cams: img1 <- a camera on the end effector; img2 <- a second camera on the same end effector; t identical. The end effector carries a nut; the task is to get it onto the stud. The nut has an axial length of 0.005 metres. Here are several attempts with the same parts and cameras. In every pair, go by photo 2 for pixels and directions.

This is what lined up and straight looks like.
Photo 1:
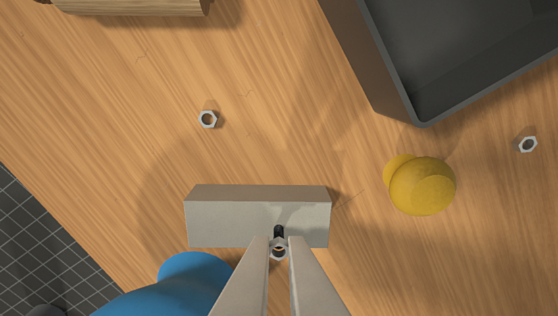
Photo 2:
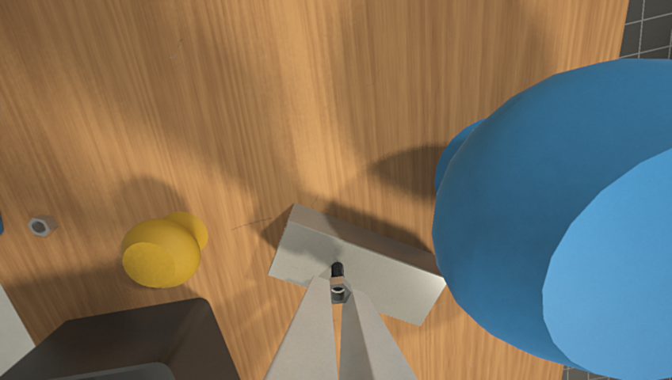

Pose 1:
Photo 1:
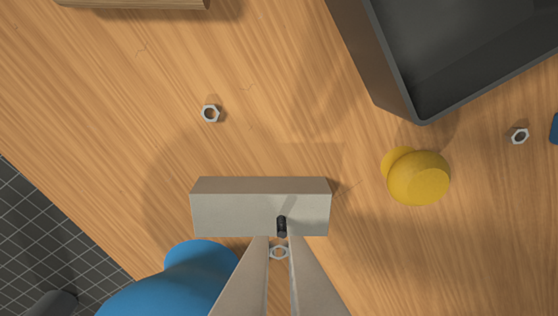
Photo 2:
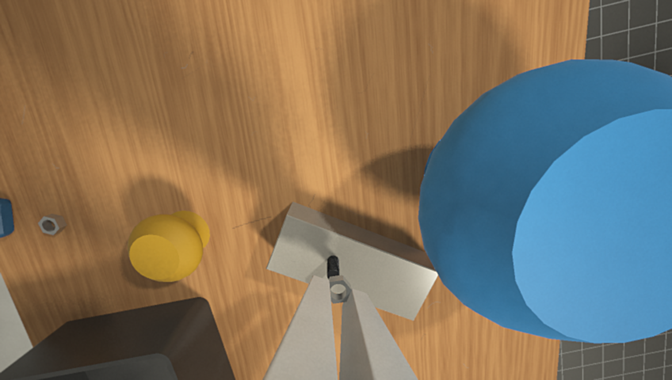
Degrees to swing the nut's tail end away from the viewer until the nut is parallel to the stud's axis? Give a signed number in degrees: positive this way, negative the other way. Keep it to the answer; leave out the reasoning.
+6
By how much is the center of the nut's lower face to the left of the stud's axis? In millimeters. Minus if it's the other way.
-2
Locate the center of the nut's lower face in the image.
(337, 286)
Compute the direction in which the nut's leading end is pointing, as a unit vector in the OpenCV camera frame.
[-0.02, -0.14, 0.99]
